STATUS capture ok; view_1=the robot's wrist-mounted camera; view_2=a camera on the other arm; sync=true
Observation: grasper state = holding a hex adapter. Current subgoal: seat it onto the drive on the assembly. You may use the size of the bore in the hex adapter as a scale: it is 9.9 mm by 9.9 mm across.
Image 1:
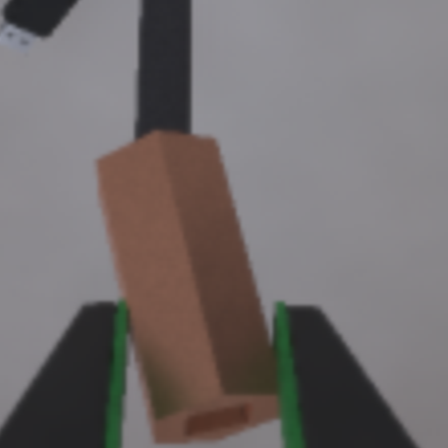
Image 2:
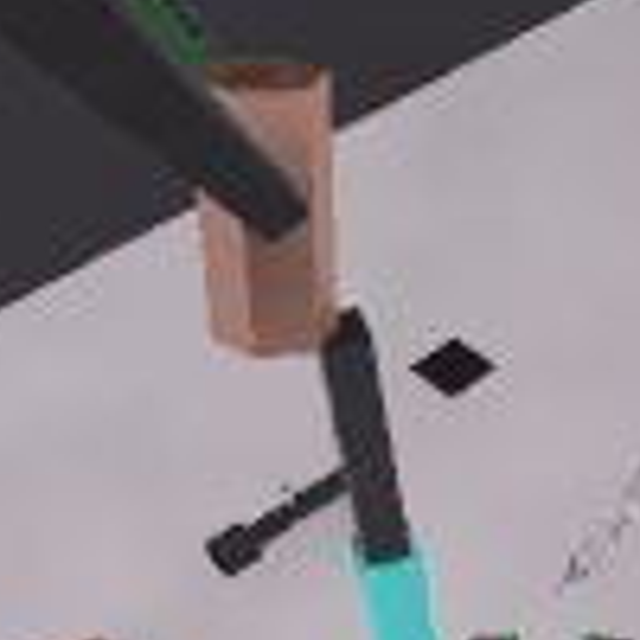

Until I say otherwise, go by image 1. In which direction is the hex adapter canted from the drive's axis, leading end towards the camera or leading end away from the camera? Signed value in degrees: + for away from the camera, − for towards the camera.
-11

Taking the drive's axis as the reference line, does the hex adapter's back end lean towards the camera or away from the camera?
away

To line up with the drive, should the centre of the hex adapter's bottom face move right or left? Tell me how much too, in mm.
right, 1.2 mm

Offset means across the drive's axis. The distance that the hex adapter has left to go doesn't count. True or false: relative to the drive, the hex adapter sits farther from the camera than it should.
False

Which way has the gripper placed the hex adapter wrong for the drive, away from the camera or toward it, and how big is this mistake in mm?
Toward the camera, 11.3 mm.

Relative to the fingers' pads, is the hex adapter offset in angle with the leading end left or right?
left

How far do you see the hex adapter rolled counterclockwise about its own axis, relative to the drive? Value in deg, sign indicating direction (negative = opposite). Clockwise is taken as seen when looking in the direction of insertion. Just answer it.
0

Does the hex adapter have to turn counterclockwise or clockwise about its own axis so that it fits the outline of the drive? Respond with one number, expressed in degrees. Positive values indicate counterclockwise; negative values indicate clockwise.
0

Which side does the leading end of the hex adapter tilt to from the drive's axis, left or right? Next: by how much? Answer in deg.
left, 14°
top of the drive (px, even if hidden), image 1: x=161, y=188
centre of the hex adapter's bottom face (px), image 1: x=155, y=164
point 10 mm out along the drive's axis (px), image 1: x=160, y=236
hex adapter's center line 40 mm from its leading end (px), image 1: x=212, y=397
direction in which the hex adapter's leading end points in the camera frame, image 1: [-0.21, -0.89, 0.41]
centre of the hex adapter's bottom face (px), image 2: x=275, y=333
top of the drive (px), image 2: x=340, y=329
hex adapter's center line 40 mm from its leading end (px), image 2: x=260, y=97
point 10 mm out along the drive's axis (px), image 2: x=331, y=284
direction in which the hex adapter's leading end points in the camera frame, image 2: [-0.04, 0.82, 0.57]
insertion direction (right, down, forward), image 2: [0.06, 0.63, 0.78]
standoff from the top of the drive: 3.9 mm
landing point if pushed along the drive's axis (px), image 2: x=279, y=350
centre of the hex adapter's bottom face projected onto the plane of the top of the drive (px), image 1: x=155, y=145
